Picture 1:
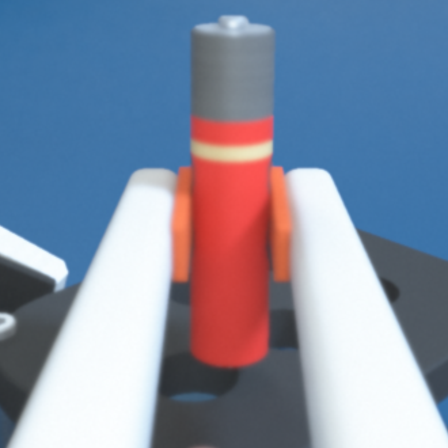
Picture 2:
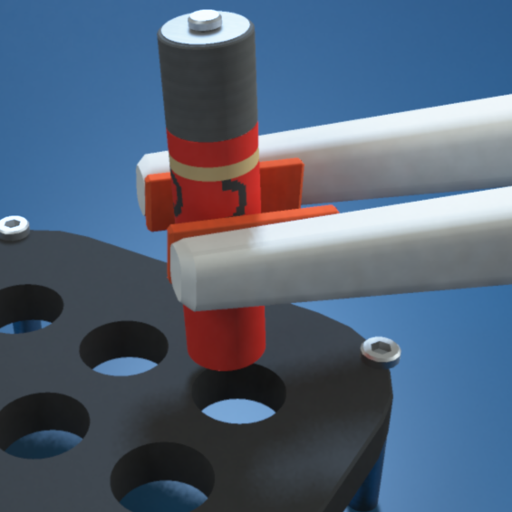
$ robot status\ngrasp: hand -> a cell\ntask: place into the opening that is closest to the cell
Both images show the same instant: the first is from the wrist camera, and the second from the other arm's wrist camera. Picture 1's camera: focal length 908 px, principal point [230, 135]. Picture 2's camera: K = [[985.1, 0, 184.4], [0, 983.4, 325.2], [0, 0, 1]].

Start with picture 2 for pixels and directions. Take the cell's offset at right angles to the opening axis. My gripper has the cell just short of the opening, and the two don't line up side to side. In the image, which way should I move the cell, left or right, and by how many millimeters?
Right, 2 mm

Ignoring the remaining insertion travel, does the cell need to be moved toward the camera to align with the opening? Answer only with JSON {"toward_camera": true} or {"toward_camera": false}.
{"toward_camera": true}

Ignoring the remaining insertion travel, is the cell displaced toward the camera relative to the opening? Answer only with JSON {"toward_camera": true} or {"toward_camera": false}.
{"toward_camera": false}

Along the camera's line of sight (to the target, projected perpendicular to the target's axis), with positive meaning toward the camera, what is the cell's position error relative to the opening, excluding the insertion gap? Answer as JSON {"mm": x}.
{"mm": -5}

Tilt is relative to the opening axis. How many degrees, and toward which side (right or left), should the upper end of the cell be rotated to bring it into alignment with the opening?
3° to the right

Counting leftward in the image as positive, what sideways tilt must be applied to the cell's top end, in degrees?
-3°

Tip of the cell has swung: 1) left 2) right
2
